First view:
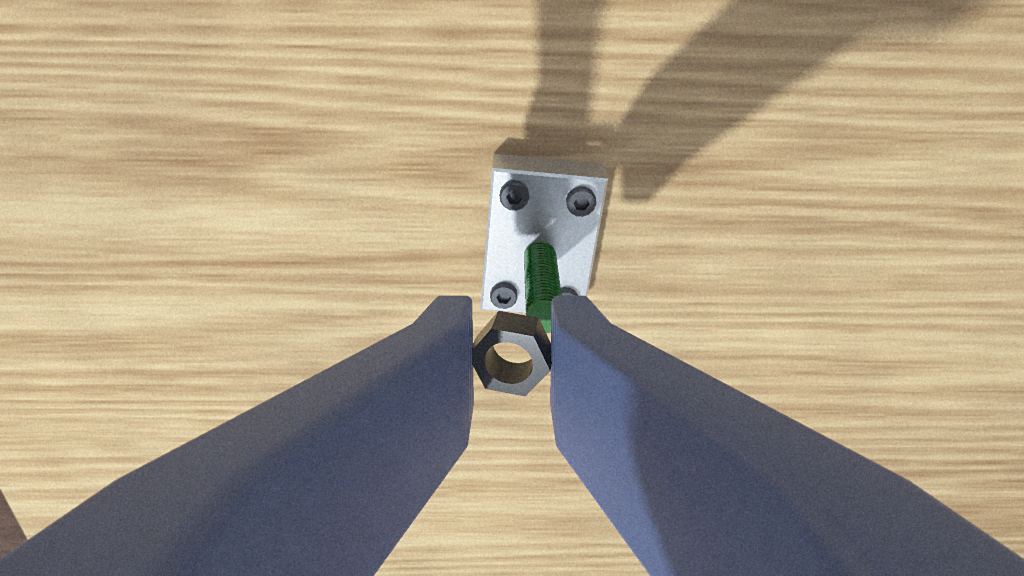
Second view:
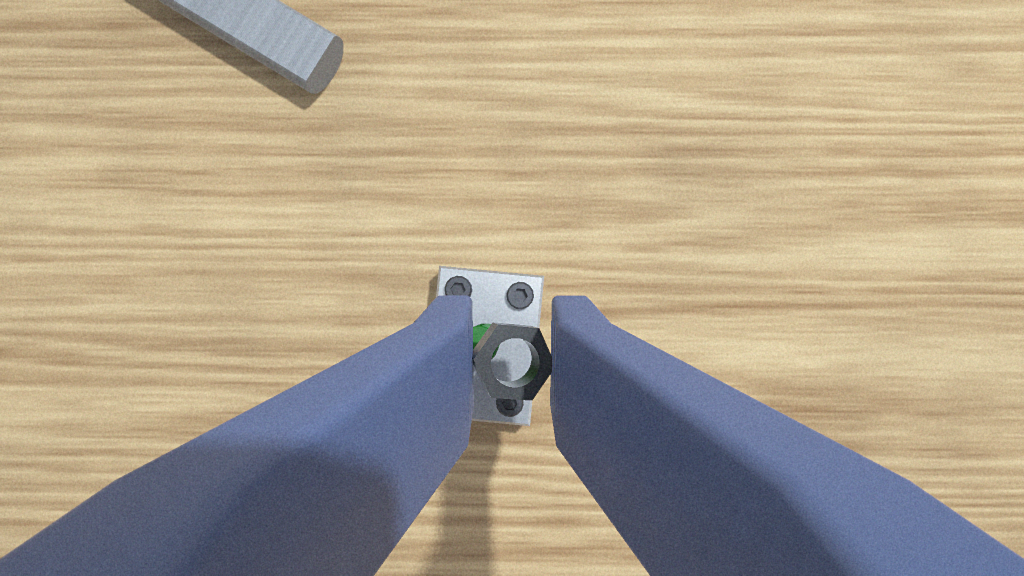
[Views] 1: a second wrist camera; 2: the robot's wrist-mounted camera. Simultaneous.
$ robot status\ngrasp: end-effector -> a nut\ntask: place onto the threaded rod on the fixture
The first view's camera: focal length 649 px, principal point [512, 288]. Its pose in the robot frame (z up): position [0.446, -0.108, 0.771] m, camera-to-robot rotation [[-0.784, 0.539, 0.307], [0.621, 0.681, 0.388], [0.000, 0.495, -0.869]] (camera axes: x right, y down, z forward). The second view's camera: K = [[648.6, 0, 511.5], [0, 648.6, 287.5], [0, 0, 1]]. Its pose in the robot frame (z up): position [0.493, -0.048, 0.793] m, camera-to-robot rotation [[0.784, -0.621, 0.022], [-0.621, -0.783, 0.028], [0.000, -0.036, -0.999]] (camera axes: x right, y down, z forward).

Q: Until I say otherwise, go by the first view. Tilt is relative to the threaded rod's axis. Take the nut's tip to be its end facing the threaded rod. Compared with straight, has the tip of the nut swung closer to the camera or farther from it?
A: farther

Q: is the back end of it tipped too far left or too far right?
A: left

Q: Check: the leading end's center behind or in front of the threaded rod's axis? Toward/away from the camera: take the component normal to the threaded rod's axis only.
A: in front

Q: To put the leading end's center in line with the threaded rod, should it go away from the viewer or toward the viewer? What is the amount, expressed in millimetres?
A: away, 2.2 mm

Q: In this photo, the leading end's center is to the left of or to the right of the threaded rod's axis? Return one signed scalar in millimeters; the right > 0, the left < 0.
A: -6.0

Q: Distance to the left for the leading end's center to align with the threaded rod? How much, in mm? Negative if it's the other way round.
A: -6.0
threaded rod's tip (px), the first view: [545, 317]
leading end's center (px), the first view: [515, 343]
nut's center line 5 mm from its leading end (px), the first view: [510, 357]
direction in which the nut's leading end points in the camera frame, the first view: [0.18, -0.45, 0.88]
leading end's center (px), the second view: [508, 358]
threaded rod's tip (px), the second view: [479, 344]
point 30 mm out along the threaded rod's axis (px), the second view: [469, 354]
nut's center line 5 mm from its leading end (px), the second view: [513, 361]
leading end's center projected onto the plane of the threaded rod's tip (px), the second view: [508, 354]
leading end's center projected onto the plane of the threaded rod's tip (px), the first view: [515, 309]

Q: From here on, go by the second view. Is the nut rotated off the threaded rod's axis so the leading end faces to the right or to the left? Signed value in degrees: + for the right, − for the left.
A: -10

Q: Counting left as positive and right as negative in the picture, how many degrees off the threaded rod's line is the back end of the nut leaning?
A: -10°
